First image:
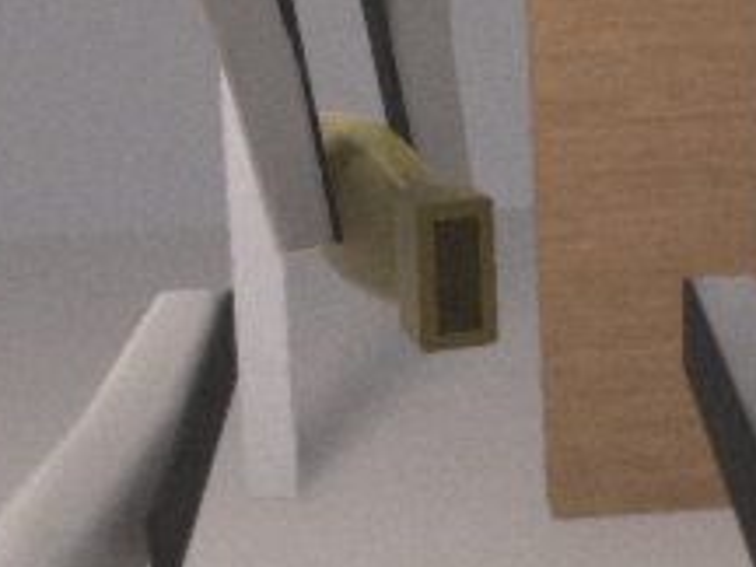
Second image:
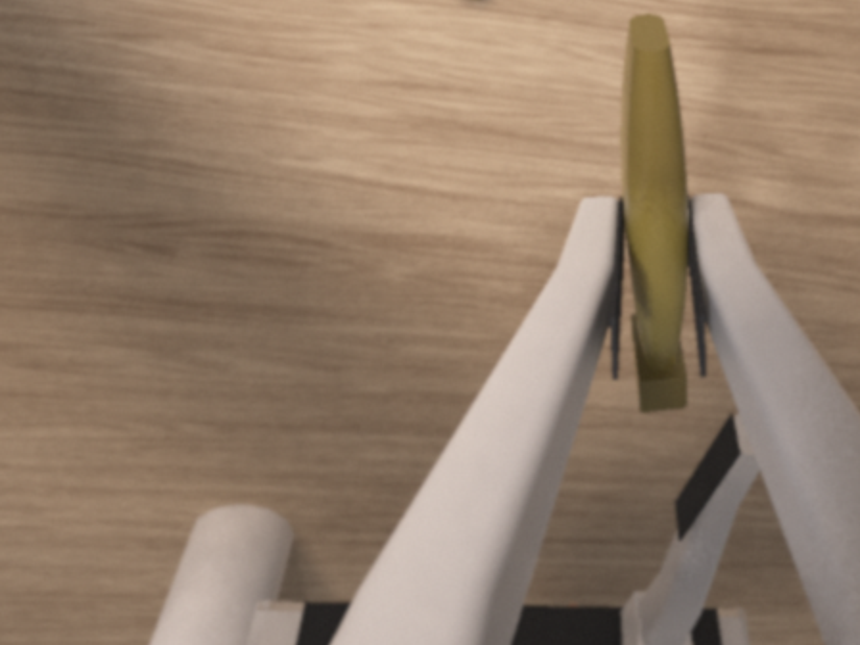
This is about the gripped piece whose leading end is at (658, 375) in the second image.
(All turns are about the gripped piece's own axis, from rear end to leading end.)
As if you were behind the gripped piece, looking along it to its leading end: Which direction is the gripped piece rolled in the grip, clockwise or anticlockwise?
Anticlockwise

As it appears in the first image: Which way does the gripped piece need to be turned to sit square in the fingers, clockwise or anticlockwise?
Anticlockwise

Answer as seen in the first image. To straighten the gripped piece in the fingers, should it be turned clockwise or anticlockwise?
Anticlockwise

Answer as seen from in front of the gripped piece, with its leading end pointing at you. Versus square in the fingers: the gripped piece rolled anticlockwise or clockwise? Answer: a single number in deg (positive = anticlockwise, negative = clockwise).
-6
